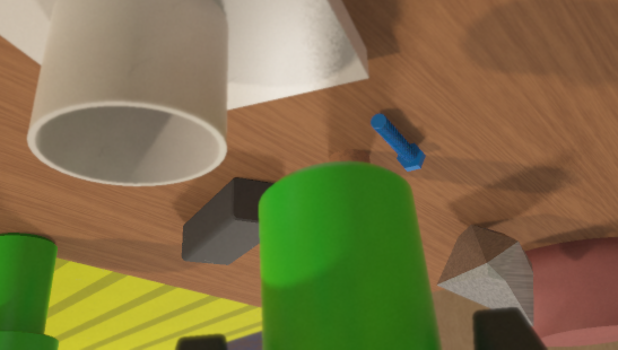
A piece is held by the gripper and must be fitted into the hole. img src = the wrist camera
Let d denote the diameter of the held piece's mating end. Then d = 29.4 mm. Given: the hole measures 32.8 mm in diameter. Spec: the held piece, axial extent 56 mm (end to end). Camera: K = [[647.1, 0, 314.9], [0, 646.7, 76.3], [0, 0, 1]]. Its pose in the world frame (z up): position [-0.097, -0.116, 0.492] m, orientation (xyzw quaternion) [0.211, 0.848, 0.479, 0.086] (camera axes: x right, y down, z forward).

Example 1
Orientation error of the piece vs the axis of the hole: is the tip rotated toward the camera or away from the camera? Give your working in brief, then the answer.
Tip at (335, 195)
20 mm back along its center line: (346, 299)
If it were straight, that would be at (343, 302)
The difference has a component of 3.3 px toward the camera
At about 1.6 px/mm, that's 3.3 / 1.6 = 2.1 mm
Its back end leans asin(2.1 / 20) = 6° that way, so its tip points away from the camera
Answer: away
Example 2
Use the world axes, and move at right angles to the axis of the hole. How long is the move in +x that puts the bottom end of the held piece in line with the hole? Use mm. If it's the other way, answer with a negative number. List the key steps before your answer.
Move right ≈ -38.4 mm, along [-0.84, 0.54, 0.00]
Move away from the camera ≈ -5.2 mm, along [0.54, 0.84, 0.00]
x: -38.4 × -0.84 + -5.2 × 0.54 = 29.4 mm
Answer: 29.4
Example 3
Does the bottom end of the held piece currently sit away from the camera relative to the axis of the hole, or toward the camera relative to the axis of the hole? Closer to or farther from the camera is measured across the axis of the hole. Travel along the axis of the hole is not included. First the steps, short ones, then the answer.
Tip at (335, 195), hole at (130, 149)
Gap along the axis ≈ 7.5 mm
Pushed straight in, it lands at (332, 160)
Its miss has a component of 11.7 px away from the camera
Scale that way ≈ 2.23 px/mm
Offset = 11.7 / 2.23 = 5.2 mm
Answer: away
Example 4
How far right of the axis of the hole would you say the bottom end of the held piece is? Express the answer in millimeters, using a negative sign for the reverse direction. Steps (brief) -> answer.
Tip at (335, 195), hole at (130, 149)
Gap along the axis ≈ 7.5 mm
Pushed straight in, it lands at (332, 160)
Its miss has a component of 201.9 px right
Scale that way ≈ 5.26 px/mm
Offset = 201.9 / 5.26 = 38.4 mm
Answer: 38.4
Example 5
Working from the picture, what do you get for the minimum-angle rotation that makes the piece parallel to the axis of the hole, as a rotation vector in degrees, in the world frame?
[-5, 4, 0]
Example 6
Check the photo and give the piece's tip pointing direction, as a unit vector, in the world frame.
[0.07, 0.08, -0.99]
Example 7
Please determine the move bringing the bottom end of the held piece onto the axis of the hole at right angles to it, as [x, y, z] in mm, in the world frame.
[29.6, -25.0, 0.0]
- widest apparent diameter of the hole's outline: 185 px
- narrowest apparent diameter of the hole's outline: 77 px
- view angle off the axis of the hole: 65°
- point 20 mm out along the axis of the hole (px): (118, 256)
